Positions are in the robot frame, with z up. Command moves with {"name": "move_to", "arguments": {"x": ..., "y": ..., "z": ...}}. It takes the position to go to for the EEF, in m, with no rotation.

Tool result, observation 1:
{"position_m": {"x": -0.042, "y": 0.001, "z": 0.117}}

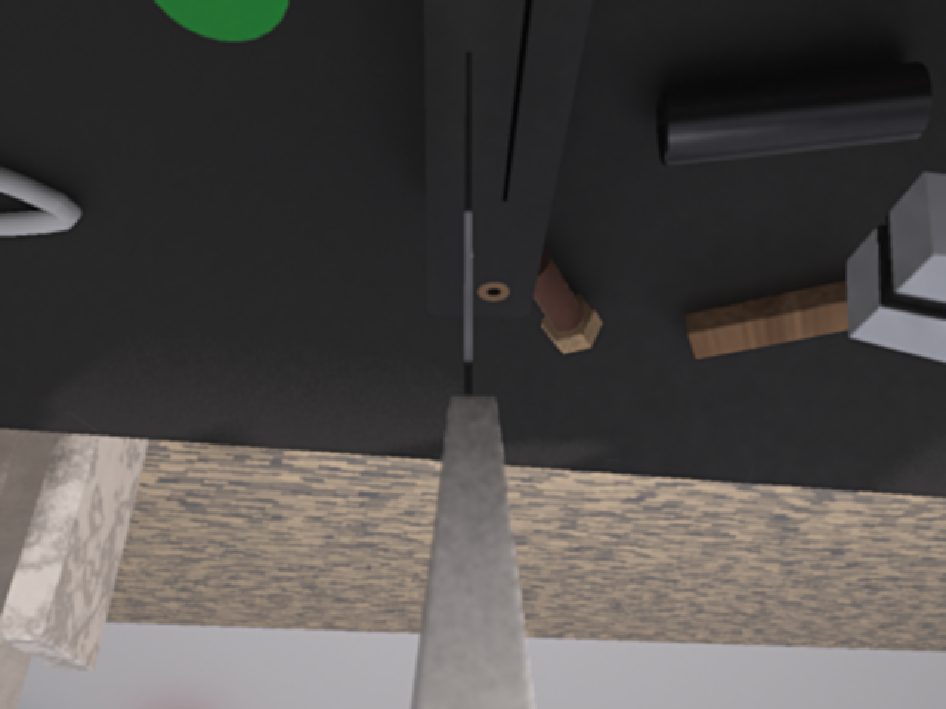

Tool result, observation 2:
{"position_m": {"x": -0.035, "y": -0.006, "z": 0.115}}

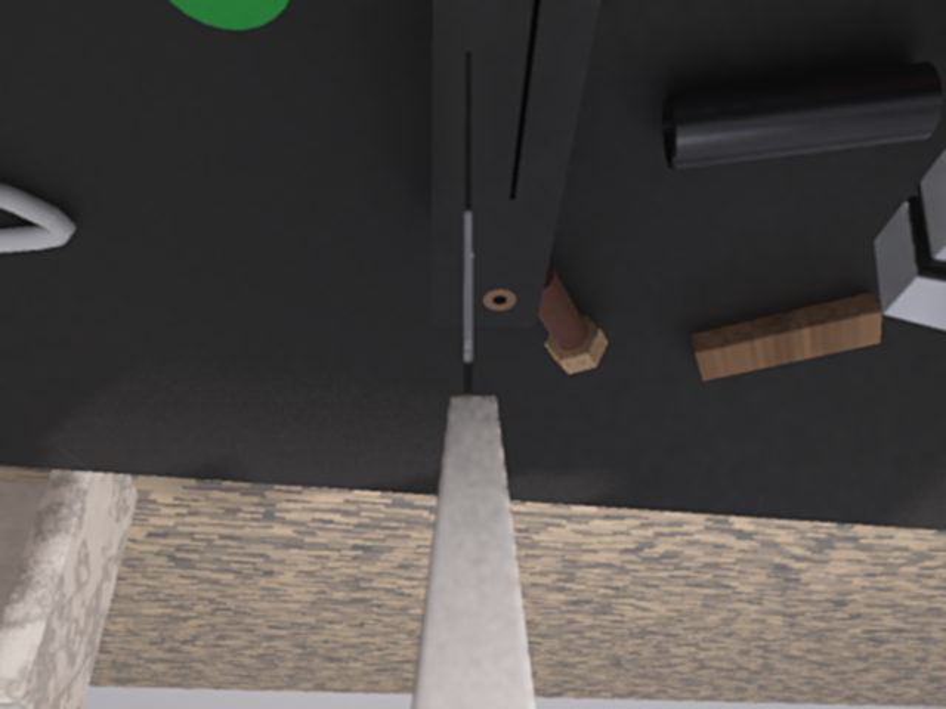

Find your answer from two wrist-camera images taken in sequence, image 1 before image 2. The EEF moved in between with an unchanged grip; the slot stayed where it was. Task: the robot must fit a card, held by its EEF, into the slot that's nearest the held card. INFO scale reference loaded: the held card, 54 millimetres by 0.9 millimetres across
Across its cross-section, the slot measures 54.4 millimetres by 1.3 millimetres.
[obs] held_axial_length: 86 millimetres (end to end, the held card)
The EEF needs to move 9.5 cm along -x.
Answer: {"name": "move_to", "arguments": {"x": -0.130, "y": -0.006, "z": 0.115}}
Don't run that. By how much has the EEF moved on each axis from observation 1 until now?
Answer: {"x": 0.007, "y": -0.007, "z": -0.002}
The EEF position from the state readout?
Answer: {"x": -0.035, "y": -0.006, "z": 0.115}
